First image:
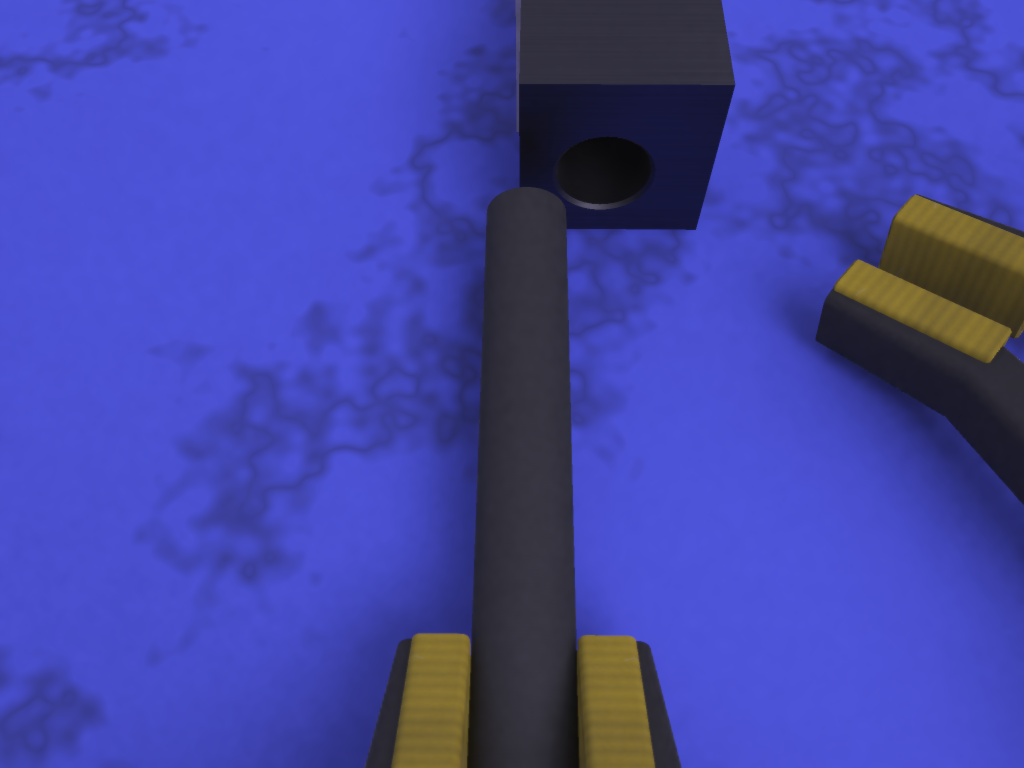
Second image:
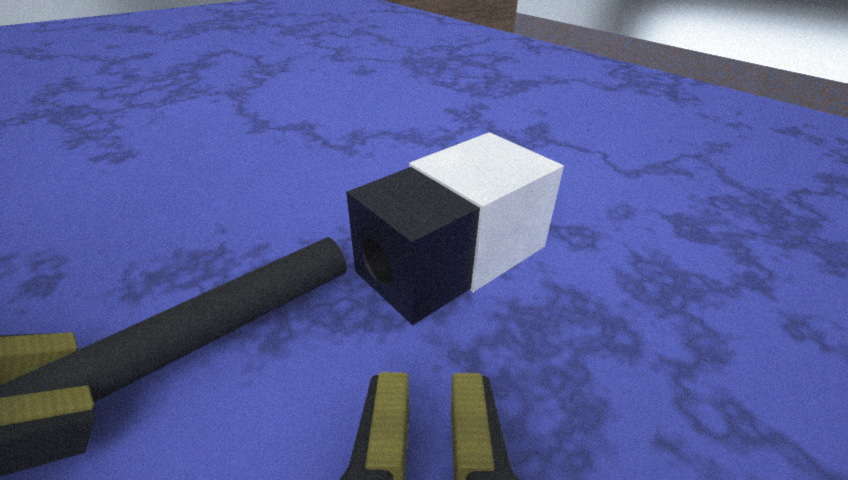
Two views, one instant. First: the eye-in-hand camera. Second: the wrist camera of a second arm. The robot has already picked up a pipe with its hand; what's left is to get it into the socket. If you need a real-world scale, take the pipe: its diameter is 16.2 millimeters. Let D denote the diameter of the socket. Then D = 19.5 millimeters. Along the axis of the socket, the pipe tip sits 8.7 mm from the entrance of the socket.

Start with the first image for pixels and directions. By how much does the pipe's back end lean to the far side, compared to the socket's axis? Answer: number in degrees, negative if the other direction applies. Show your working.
If it were straight, the pipe would be seen about 49° from end-on
It's seen about 49° from end-on
Its back end leans 49 - 49 = 0°
Answer: 0

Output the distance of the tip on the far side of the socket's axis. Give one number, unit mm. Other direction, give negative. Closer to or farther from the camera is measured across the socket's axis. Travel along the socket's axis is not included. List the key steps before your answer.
The first image: tip at (526,214), socket at (603,174)
The second image: tip at (335,255), socket at (376,262)
Let g be the gap along the axis, d the offset away from the first image's camera, and s the offset to the right in the first image
s ≈ -15.9 mm
In the first image it looks 6.6 mm out along the axis: 0.72 g + 0.69 d + 0.04 s = 6.6
In the second image it looks -9.7 mm across the axis (down is positive): 0.74 d + 0.67 s = -9.7
Solving: g = 8.8 mm, d = 1.3 mm
Answer: 1.3

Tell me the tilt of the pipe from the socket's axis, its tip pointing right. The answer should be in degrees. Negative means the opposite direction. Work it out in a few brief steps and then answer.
Tip at (526,214)
50 mm back along its center line: (525,436)
If it were straight, that would be at (523,435)
The difference has a component of 1.8 px right
At about 5.75 px/mm, that's 1.8 / 5.75 = 0.3 mm
Its back end leans asin(0.3 / 50) = 0° that way
Answer: 0

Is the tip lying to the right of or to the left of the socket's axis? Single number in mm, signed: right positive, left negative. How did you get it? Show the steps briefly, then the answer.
Tip at (526,214), socket at (603,174)
Gap along the axis ≈ 8.7 mm
Pushed straight in, it lands at (526,182)
Its miss has a component of 76.8 px left
Scale that way ≈ 4.84 px/mm
Offset = 76.8 / 4.84 = 15.9 mm
Answer: -15.9
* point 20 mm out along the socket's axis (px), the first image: (607,251)
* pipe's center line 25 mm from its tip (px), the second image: (276,283)
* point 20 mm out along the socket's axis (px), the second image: (330,285)
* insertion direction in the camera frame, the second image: [0.76, -0.39, 0.52]
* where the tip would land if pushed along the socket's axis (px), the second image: (354,246)

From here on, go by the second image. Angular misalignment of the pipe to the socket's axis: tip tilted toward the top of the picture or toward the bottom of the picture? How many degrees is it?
1° up

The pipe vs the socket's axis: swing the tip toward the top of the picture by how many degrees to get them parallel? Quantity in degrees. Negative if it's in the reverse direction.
-1

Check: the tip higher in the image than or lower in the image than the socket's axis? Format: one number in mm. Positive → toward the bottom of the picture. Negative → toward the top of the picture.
-9.3

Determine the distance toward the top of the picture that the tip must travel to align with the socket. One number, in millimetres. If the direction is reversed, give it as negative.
-9.3
